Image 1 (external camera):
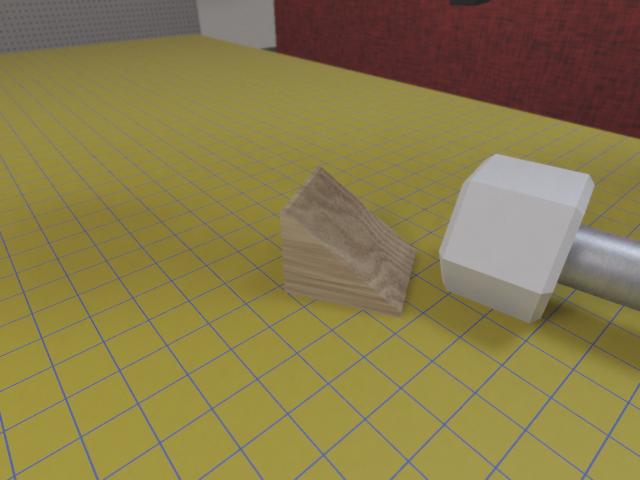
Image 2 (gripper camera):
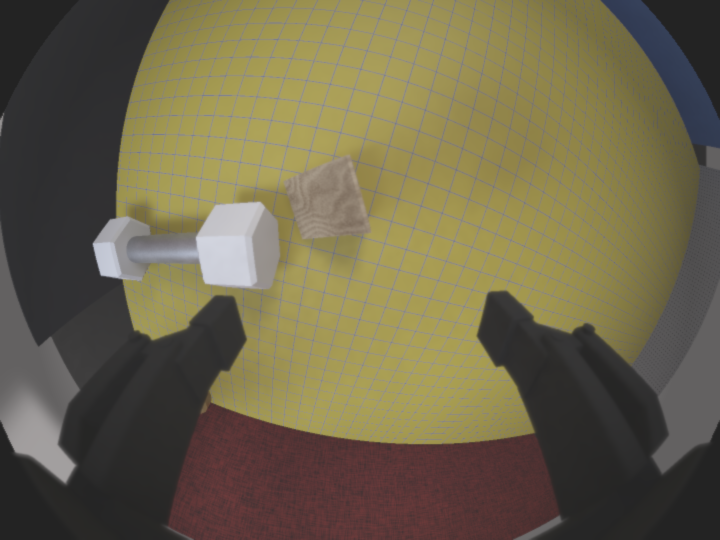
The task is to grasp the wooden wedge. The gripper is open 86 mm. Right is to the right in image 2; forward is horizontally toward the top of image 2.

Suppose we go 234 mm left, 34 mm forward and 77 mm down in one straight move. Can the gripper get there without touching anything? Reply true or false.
false
